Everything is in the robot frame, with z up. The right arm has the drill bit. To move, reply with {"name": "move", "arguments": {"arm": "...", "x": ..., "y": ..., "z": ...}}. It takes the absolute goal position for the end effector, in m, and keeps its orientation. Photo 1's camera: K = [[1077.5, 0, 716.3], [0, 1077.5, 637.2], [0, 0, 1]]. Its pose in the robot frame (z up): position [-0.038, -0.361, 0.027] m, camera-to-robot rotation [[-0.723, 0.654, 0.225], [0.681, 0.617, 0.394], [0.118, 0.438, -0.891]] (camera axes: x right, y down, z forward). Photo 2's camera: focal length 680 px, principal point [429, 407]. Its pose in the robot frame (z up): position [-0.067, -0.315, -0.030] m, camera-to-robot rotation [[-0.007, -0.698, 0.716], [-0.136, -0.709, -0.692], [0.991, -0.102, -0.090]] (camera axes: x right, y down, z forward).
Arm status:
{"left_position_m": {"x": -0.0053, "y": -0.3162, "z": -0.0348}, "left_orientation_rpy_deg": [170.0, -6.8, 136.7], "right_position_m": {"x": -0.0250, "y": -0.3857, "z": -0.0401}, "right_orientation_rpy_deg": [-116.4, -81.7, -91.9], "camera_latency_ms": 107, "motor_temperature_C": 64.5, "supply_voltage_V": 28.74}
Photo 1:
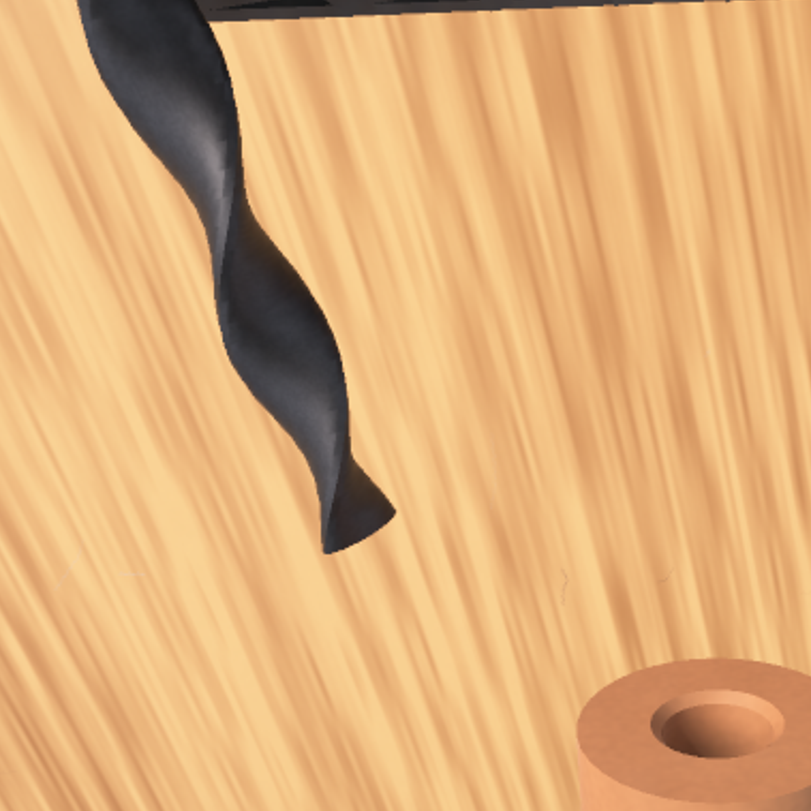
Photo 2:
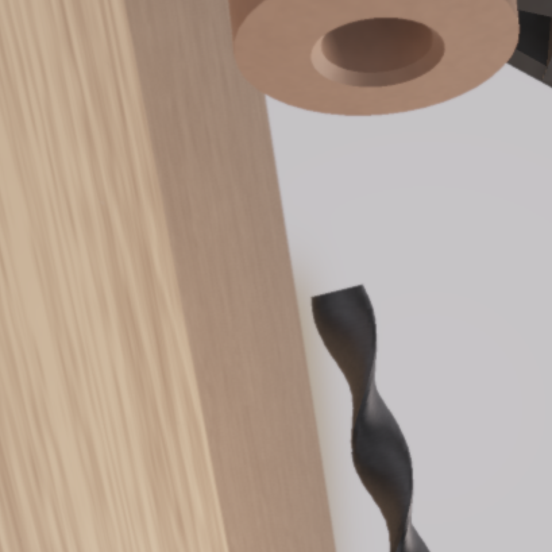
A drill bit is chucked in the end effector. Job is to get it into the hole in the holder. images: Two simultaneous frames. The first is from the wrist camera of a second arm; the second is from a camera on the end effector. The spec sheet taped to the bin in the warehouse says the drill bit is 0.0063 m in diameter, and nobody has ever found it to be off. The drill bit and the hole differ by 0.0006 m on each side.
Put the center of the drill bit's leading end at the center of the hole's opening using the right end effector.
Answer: {"name": "move", "arguments": {"arm": "right", "x": -0.0344, "y": -0.3614, "z": -0.0307}}
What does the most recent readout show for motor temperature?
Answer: 64.5 C
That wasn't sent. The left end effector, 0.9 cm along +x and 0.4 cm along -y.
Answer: {"name": "move", "arguments": {"arm": "left", "x": 0.0037, "y": -0.3202, "z": -0.0348}}
